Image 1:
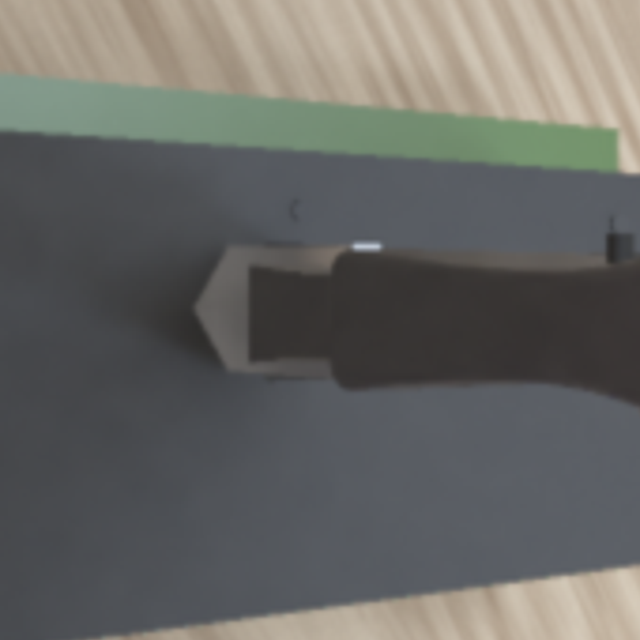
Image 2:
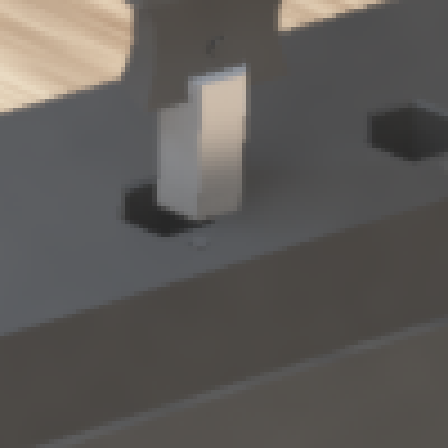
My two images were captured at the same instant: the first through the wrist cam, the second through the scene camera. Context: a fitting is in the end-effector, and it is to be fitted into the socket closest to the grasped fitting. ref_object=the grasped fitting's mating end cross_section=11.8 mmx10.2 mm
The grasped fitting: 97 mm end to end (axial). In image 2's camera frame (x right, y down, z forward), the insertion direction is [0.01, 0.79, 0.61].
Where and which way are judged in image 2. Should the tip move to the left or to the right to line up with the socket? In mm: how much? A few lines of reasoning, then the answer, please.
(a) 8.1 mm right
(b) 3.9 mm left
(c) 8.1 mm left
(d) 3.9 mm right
Tip at (199, 193), socket at (167, 204)
Gap along the axis ≈ 0.4 mm
Pushed straight in, it lands at (199, 196)
Its miss has a component of 31.9 px to the right
Scale that way ≈ 8.12 px/mm
Offset = 31.9 / 8.12 = 3.9 mm
Answer: b
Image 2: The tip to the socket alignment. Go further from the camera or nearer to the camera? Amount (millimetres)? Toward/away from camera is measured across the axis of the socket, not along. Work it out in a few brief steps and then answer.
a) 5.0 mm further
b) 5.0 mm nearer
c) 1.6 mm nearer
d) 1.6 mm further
Image 2: tip at (199, 193), socket at (167, 204)
Image 1: tip at (258, 308), socket at (302, 312)
Let g be the gap along the axis, d the offset away from image 2's camera, and s the offset to the right in image 2
s ≈ 3.9 mm
In image 2 it looks 1.3 mm out along the axis: 0.78 g + 0.63 d = 1.3
In image 1 it looks -0.3 mm across the axis (down is positive): 0.89 d - 0.45 s = -0.3
Solving: g = 0.3 mm, d = 1.6 mm
Answer: c
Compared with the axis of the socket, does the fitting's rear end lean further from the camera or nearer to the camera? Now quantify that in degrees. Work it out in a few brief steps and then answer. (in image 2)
If it were straight, the fitting would be seen about 51° from end-on
It's seen about 53° from end-on
Its rear end leans 53 - 51 = 2° further from the camera, so its tip points nearer to the camera
Answer: further, 2°
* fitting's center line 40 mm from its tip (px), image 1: (539, 321)
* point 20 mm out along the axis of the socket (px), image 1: (438, 311)
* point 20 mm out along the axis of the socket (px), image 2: (169, 74)
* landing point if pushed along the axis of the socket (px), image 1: (256, 308)
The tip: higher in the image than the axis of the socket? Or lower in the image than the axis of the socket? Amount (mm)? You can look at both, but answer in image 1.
higher, 0.3 mm
